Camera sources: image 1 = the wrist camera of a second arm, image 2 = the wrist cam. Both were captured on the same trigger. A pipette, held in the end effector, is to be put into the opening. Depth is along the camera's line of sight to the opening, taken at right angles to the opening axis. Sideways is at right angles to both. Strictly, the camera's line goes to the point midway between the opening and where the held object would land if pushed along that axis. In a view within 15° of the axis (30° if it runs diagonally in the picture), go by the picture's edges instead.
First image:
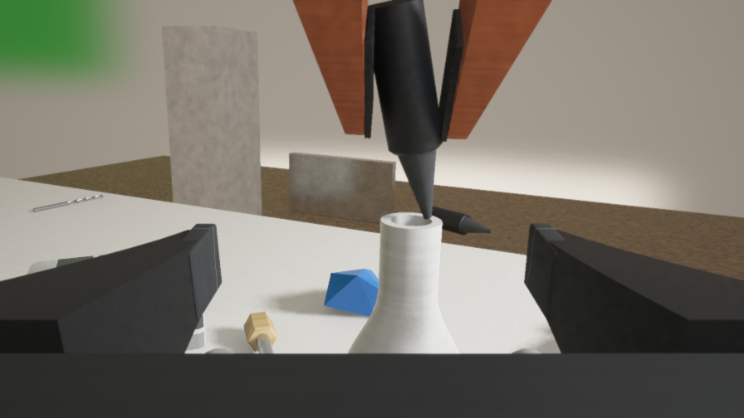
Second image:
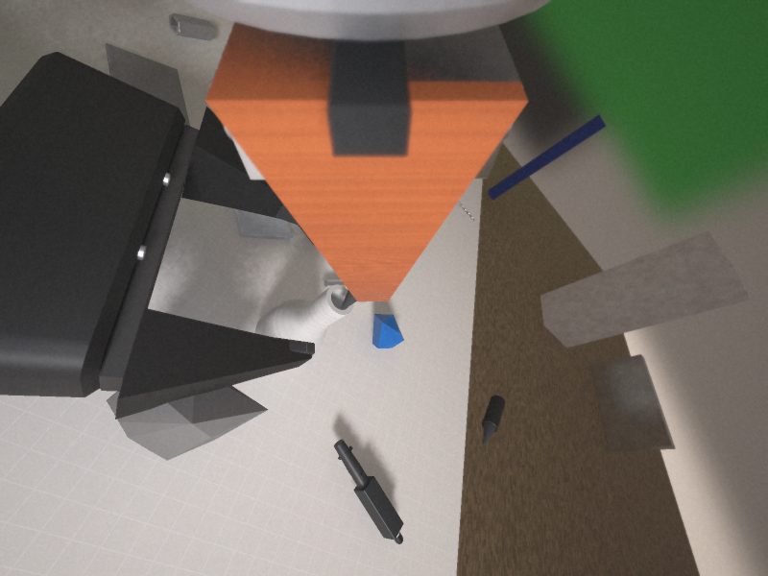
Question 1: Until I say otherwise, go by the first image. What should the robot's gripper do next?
Swing the pipette's tail end 12° to the right and 7° further from the camera, pivoting on its tip. Move the pipette 4.3 mm to the left and 1.6 mm nearer to the camera. Then guide it straight in.
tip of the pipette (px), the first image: (427, 217)
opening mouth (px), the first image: (411, 220)
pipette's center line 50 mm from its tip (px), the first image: (395, 23)
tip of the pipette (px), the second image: (343, 307)
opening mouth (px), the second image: (340, 299)
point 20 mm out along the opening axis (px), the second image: (364, 283)
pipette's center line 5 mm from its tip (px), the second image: (347, 302)
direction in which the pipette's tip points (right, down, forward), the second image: [-0.54, 0.59, 0.60]
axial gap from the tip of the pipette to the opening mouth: 0.5 mm
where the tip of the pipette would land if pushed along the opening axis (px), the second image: (342, 308)
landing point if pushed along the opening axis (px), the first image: (427, 219)
